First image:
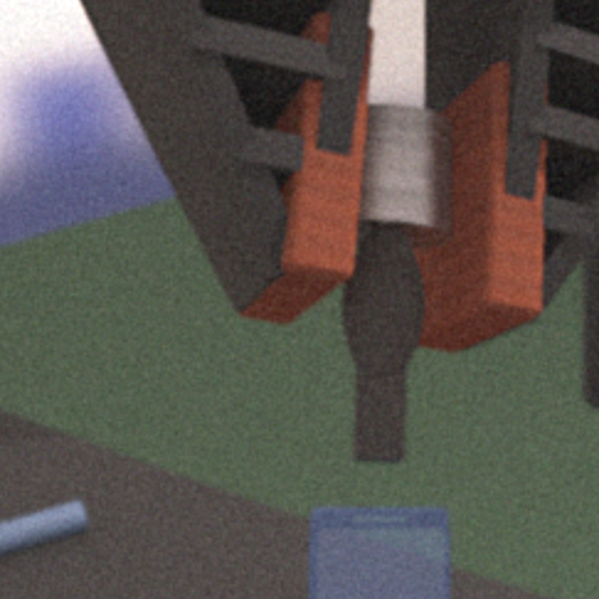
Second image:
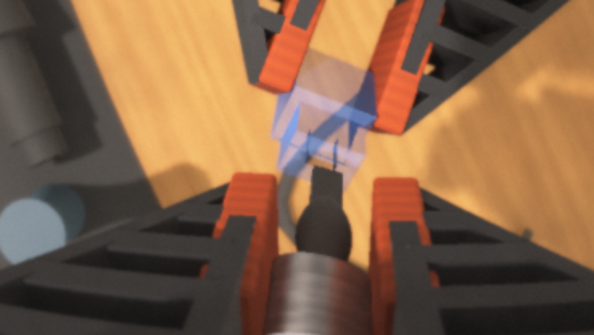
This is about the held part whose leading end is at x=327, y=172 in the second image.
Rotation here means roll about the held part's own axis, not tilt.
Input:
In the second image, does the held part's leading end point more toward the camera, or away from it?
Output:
away
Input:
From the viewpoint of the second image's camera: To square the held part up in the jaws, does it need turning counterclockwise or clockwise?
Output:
counterclockwise
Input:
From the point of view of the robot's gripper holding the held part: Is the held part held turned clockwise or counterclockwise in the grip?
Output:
clockwise
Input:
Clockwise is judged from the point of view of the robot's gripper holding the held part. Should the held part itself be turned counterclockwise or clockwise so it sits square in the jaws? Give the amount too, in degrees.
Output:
counterclockwise, 18°
